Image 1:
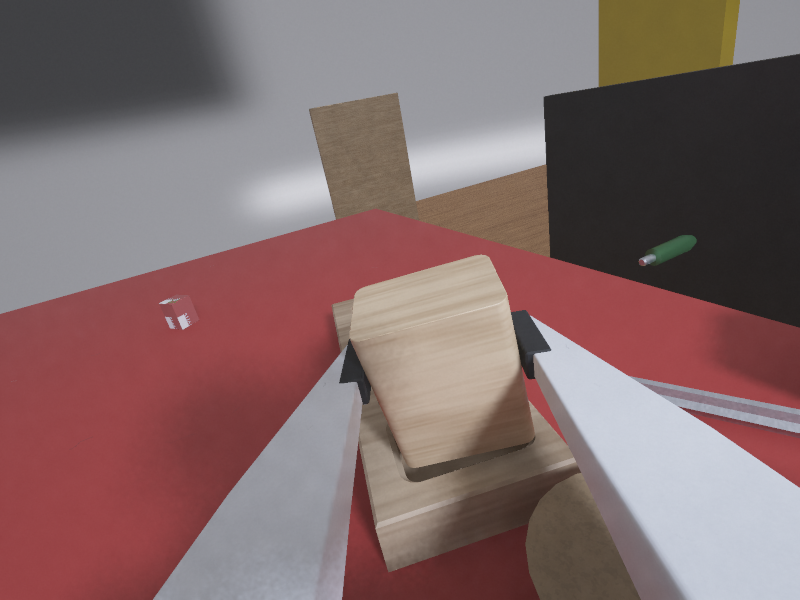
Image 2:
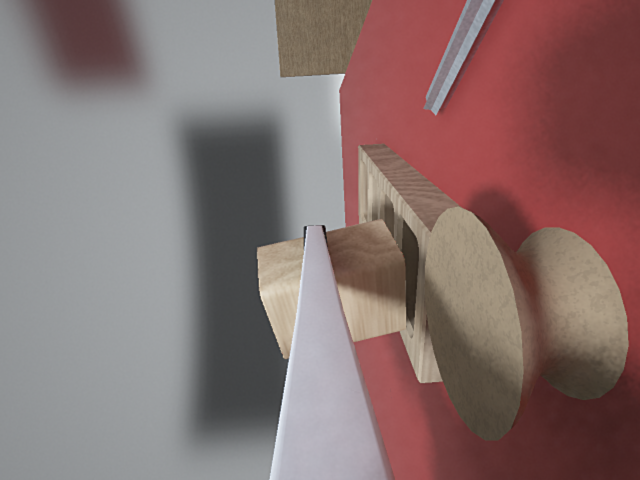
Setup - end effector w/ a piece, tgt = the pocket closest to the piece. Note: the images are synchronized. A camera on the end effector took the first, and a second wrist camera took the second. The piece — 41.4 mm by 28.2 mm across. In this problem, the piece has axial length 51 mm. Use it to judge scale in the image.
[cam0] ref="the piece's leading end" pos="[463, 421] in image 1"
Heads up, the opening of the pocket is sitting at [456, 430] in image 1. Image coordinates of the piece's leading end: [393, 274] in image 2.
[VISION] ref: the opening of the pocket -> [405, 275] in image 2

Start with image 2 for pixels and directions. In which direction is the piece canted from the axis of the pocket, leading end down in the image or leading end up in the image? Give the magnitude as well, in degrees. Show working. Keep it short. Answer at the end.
Leading end at [393, 274]
50 mm back along its center line: [274, 303]
If it were straight, that would be at [271, 282]
The difference has a component of 20.7 px down in the image
At about 2.49 px/mm, that's 20.7 / 2.49 = 8.3 mm
Its tail end leans asin(8.3 / 50) = 10° that way, so its leading end points up in the image
Answer: 10° up
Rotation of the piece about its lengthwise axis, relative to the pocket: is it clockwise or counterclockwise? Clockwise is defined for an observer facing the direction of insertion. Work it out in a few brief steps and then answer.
Across its leading end, its midline runs from [382, 253] to [406, 299]
Matched to the pocket, that would run from [383, 259] to [405, 293]
So it's rolled about 13° clockwise
Answer: Clockwise
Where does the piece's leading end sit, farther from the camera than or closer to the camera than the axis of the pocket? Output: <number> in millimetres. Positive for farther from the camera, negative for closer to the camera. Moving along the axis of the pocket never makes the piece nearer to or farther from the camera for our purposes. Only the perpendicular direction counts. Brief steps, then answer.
Image 2: leading end at [393, 274], pocket at [405, 275]
Image 1: leading end at [463, 421], pocket at [456, 430]
Let g be the gap along the axis, d the offset away from image 2's camera, and s the offset downward in image 2
s ≈ -0.5 mm
In image 2 it looks 4.5 mm out along the axis: 0.97 g + 0.24 d = 4.5
In image 1 it looks 2.8 mm across the axis (right is positive): -0.7 d - 0.72 s = 2.8
Solving: g = 5.5 mm, d = -3.5 mm
Answer: -3.5
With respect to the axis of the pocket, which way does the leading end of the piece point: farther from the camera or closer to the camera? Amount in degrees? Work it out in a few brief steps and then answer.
If it were straight, the piece would be seen about 78° from end-on
It's seen about 78° from end-on
Its tail end leans 78 - 78 = 0°
Answer: 0°
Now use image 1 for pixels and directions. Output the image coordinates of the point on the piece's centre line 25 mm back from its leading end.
[445, 365]
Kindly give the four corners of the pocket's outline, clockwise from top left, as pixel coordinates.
[389, 422], [495, 390], [533, 440], [407, 480]
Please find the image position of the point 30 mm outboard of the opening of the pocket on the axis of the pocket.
[444, 356]
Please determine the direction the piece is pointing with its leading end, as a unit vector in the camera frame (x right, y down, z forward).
[0.29, 0.82, 0.50]
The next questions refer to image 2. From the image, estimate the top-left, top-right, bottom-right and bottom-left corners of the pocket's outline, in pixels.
[398, 216], [418, 244], [411, 337], [395, 297]
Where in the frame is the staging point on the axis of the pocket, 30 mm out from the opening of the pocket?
[333, 279]
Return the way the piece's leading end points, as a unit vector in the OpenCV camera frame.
[0.97, -0.23, 0.04]
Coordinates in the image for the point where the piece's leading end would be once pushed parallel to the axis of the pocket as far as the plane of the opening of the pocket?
[407, 273]
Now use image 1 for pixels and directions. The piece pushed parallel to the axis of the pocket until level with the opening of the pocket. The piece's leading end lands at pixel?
[465, 433]
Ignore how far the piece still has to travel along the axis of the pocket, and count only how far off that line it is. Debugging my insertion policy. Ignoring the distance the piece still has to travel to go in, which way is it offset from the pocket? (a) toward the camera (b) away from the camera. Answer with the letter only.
a
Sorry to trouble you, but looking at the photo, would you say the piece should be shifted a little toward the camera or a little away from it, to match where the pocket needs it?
away
